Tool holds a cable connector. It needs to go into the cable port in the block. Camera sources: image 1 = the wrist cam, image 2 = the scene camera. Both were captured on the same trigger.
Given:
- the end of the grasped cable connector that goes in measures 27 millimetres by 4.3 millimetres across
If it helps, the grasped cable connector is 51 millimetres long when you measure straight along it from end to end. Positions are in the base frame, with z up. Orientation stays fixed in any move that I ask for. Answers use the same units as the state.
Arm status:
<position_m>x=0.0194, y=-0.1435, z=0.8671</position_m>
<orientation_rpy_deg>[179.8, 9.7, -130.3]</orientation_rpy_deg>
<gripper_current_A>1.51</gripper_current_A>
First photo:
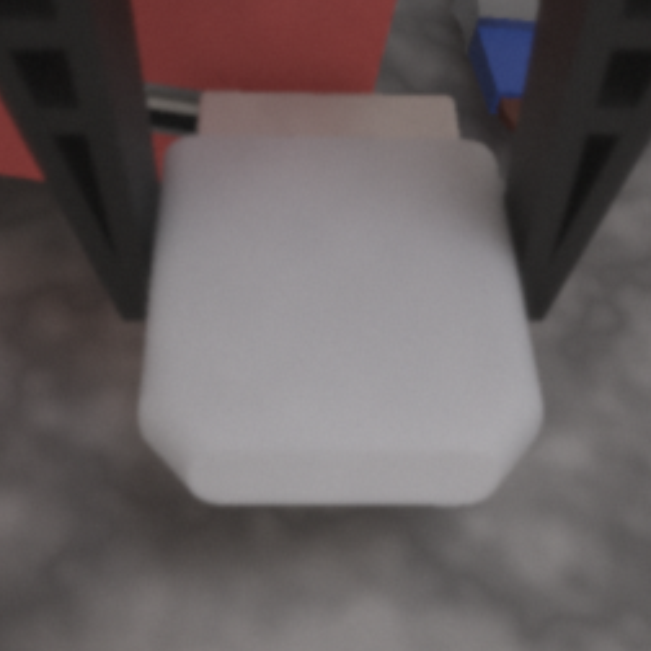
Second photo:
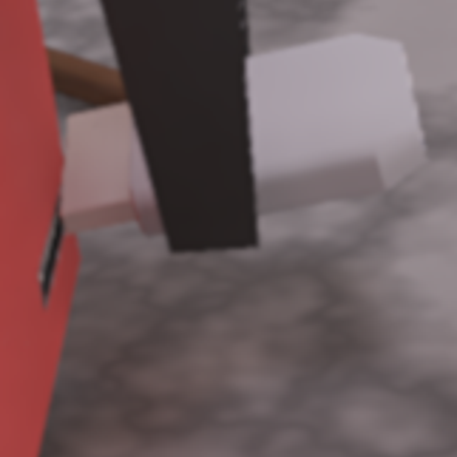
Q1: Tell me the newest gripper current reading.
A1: 1.51 A

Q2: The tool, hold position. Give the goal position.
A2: x=0.0194, y=-0.1435, z=0.8671
